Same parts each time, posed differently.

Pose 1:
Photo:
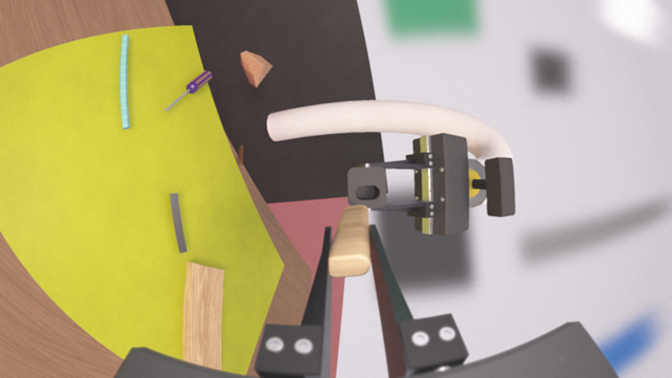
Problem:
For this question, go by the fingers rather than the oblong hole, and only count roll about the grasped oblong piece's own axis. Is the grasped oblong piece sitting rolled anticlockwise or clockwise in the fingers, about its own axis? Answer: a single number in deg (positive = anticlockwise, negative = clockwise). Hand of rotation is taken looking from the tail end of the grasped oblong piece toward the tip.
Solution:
6
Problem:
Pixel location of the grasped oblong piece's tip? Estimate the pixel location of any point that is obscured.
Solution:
[355, 211]

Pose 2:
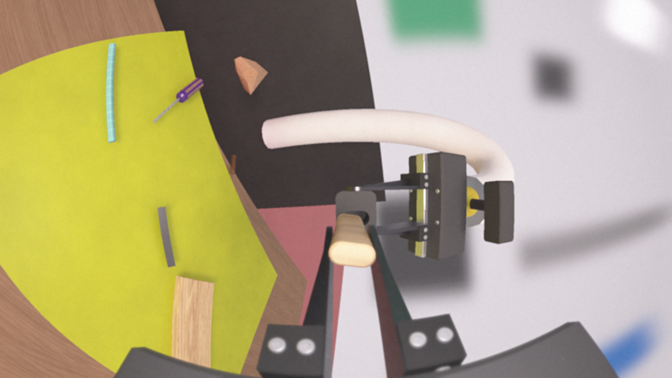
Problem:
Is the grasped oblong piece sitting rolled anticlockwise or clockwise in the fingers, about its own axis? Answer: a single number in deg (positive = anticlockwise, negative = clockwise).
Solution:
-10
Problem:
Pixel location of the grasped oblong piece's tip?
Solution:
[349, 220]
